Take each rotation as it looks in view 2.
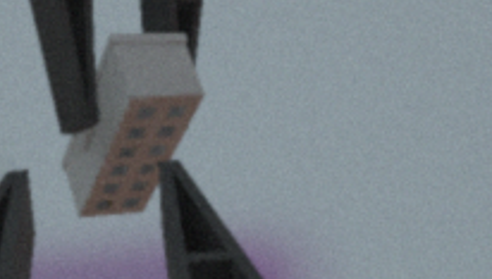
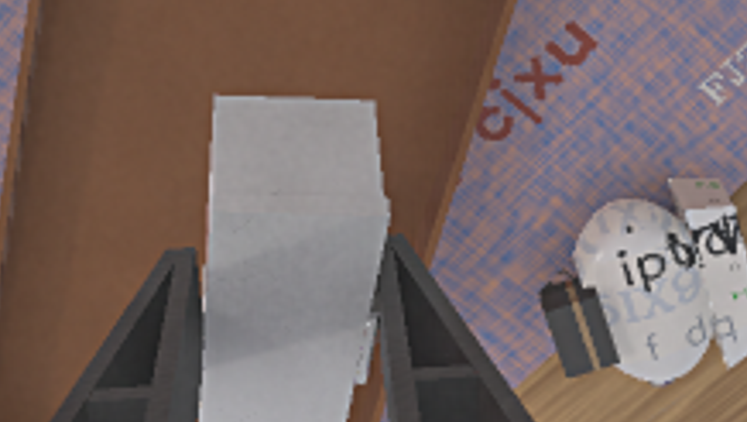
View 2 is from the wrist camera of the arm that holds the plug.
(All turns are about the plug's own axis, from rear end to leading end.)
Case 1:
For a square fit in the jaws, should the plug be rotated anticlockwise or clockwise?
Anticlockwise
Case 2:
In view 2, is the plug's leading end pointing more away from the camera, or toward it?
Away
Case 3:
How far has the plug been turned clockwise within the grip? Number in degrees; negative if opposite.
8
